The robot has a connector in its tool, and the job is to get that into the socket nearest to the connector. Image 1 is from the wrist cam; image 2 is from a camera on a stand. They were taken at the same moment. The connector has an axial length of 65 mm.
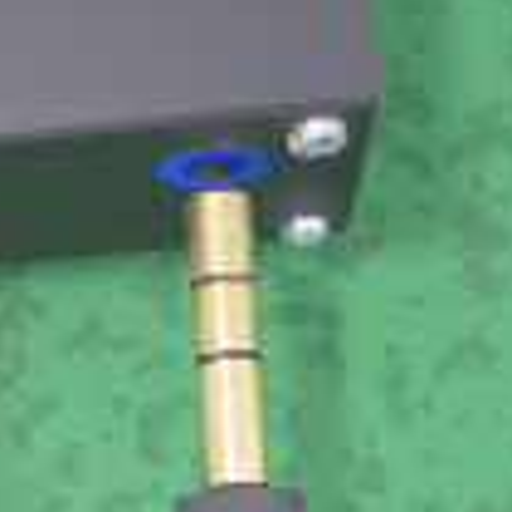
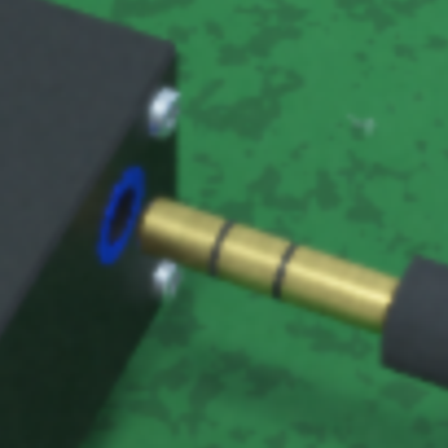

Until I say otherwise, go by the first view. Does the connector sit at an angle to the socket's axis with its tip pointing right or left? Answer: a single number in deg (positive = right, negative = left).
0
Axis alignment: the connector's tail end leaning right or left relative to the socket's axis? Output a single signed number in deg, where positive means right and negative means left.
0
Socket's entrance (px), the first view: (214, 167)
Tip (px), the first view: (217, 192)
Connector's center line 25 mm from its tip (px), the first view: (234, 443)
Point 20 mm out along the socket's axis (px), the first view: (227, 365)
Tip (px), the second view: (144, 222)
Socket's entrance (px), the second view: (121, 215)
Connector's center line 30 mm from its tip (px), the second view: (401, 311)
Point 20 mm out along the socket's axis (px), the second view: (290, 274)
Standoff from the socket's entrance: 2.7 mm
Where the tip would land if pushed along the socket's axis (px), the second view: (121, 214)
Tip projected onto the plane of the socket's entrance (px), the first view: (215, 166)
